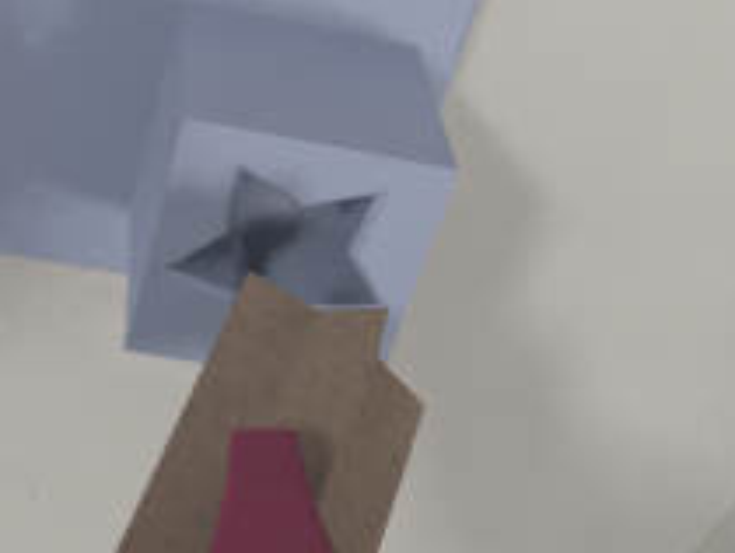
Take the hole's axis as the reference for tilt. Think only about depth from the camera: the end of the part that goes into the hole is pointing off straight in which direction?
Toward the camera
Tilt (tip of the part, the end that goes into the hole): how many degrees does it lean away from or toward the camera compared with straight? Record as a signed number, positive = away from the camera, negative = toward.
-9°
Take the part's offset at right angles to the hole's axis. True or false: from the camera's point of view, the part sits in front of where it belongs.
False
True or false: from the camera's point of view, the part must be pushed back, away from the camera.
False
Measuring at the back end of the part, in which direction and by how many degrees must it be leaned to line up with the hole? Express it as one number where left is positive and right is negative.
-23°
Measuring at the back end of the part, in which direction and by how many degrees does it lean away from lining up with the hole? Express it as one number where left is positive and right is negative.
+23°
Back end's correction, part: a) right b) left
a
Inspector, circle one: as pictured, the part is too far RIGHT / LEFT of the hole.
Right
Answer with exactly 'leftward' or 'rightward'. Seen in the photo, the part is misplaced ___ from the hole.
rightward
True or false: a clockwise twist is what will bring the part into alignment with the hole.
True
